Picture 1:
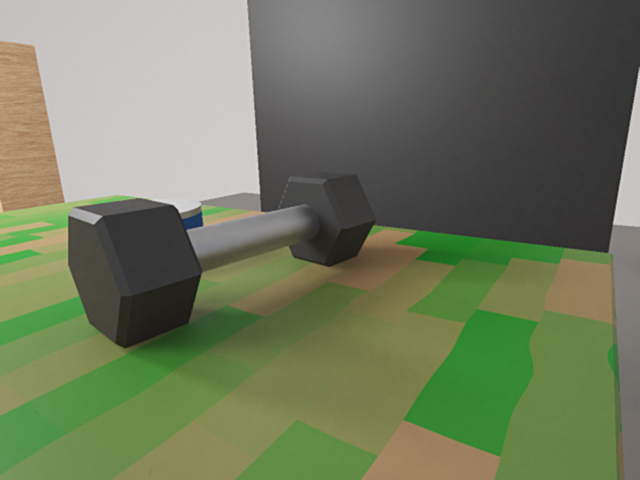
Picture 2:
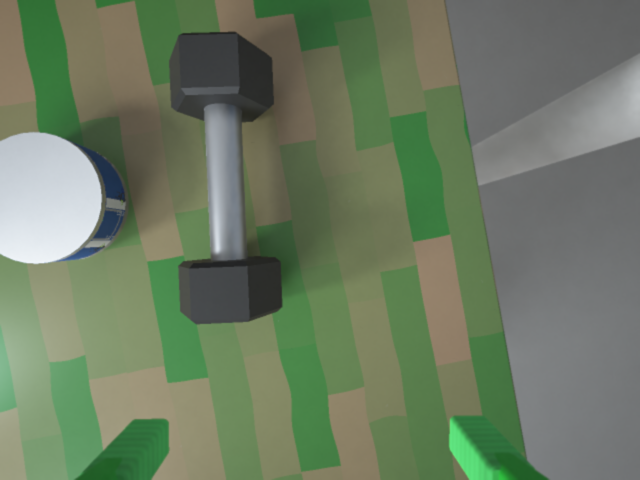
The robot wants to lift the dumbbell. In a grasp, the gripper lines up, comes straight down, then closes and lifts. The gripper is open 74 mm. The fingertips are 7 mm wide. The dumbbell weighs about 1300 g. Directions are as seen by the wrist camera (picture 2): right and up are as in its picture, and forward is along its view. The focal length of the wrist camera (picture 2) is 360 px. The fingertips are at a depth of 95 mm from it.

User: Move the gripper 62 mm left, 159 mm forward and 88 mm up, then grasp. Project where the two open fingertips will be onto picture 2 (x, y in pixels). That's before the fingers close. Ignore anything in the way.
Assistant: (175, 188) and (280, 189)

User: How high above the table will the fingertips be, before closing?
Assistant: 17 mm

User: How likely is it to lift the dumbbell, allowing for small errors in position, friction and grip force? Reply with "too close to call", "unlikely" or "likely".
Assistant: likely
